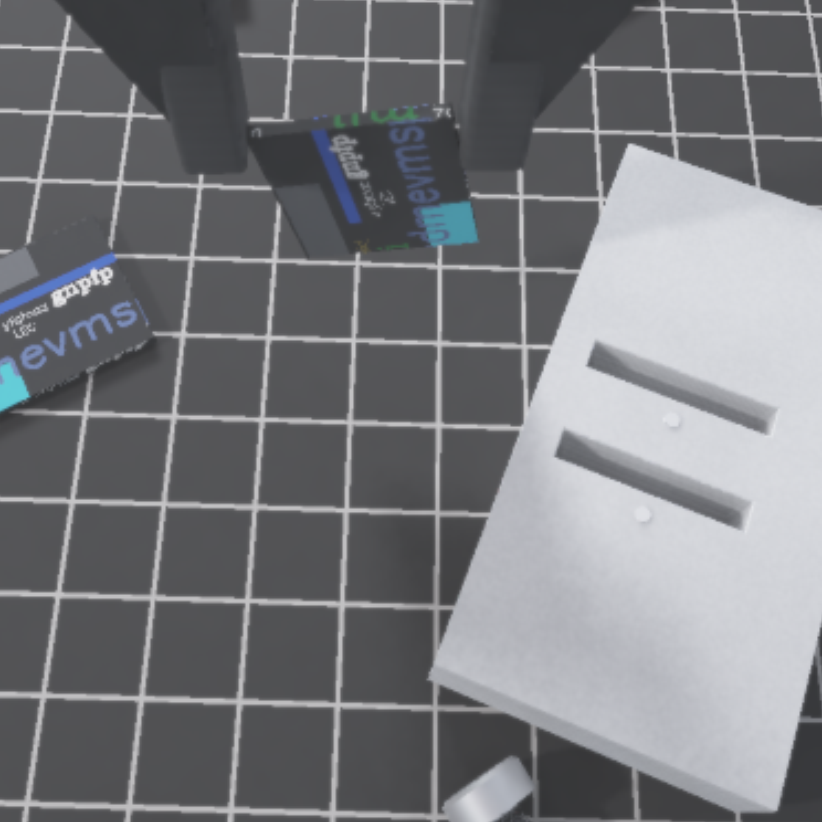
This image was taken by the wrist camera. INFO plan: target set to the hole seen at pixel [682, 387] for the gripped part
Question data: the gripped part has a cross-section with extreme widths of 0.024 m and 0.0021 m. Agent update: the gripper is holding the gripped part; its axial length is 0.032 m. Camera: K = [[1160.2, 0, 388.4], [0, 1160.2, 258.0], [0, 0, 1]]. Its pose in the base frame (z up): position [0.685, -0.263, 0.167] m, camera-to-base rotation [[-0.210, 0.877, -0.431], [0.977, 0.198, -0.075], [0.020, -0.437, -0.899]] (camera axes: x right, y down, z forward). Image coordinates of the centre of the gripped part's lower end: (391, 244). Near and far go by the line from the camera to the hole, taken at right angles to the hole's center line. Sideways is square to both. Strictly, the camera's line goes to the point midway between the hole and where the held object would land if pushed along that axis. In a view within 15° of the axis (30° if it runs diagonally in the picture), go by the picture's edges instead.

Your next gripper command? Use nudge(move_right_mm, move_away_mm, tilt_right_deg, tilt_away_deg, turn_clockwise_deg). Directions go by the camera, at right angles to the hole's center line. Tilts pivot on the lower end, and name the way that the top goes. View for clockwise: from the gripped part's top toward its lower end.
nudge(43.9, -3.7, 10, 4, 24)
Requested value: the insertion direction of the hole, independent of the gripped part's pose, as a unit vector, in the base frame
[0.00, 0.00, -1.00]
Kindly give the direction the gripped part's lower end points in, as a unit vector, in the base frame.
[-0.04, 0.18, -0.98]
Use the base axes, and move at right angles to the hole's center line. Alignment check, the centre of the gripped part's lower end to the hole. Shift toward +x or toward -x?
+x
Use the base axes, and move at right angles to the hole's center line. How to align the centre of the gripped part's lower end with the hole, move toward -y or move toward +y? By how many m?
+y, 0.043 m
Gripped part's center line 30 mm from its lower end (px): (350, 129)
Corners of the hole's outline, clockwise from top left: (596, 340), (778, 409), (771, 436), (586, 366)
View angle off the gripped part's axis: 28°
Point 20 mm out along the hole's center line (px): (722, 332)
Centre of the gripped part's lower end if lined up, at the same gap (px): (693, 372)
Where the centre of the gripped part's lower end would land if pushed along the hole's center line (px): (391, 262)
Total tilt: 10°
